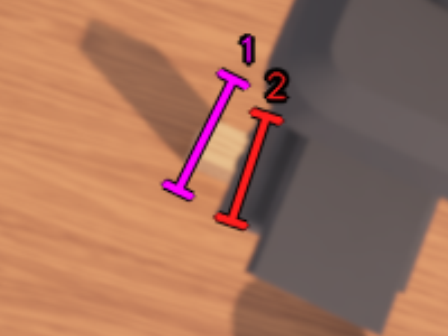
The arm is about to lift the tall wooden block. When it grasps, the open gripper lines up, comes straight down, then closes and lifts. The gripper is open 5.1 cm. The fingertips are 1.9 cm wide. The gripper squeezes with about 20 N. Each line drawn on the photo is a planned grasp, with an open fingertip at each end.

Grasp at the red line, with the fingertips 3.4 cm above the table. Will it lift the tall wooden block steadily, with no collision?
Yes
